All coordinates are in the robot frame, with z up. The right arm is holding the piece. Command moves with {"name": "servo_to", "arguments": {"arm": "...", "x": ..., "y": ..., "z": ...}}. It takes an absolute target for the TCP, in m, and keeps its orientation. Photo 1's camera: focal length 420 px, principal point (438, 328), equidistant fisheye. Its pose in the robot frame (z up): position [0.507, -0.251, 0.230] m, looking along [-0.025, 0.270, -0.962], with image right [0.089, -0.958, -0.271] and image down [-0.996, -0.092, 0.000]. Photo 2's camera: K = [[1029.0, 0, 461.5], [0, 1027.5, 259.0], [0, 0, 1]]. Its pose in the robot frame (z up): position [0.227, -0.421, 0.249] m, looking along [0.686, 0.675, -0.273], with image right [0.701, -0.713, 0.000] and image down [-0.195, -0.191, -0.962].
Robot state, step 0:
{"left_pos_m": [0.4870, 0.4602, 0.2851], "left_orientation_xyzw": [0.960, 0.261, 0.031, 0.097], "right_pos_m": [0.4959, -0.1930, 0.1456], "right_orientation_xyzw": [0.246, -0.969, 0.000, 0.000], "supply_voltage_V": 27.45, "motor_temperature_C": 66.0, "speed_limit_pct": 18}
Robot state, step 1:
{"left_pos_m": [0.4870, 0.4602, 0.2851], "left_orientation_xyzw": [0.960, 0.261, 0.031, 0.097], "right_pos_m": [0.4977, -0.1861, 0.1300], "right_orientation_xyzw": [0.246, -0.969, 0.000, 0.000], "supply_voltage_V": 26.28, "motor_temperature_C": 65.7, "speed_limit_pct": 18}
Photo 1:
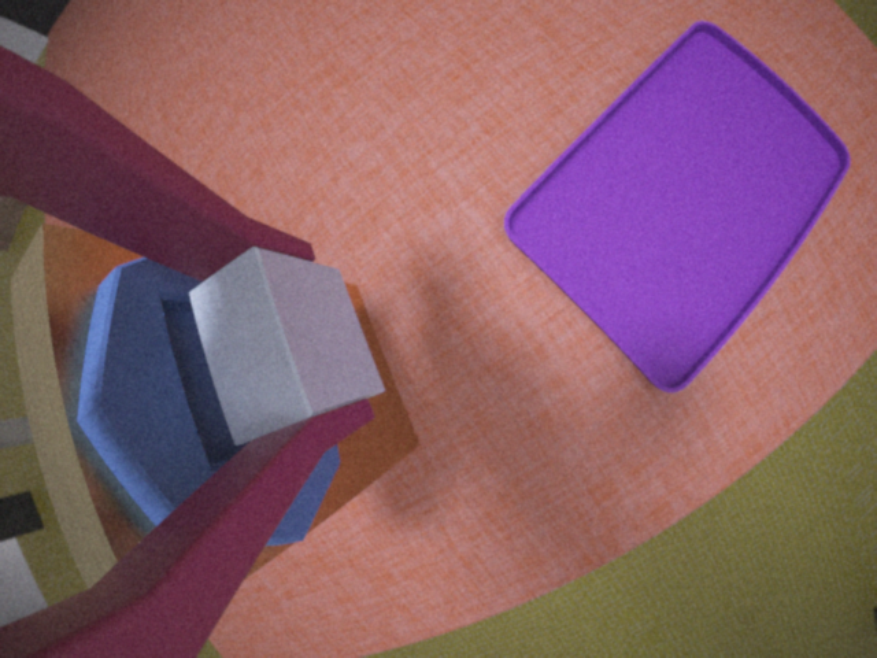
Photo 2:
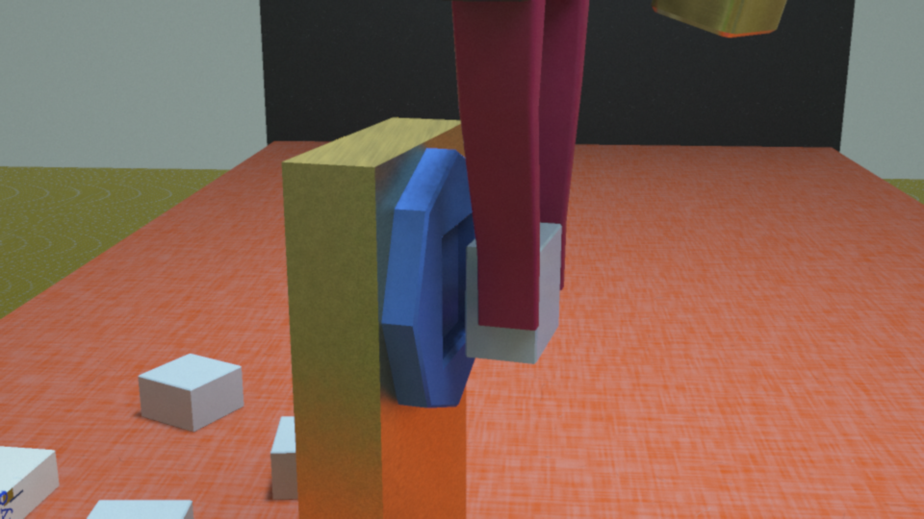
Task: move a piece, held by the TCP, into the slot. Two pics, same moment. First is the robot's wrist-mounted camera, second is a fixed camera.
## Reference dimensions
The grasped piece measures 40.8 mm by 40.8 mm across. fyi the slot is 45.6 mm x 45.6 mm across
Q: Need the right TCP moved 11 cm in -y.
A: {"name": "servo_to", "arguments": {"arm": "right", "x": 0.4977, "y": -0.2961, "z": 0.1300}}
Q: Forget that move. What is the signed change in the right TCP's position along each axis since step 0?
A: [0.0018, 0.0069, -0.0156]
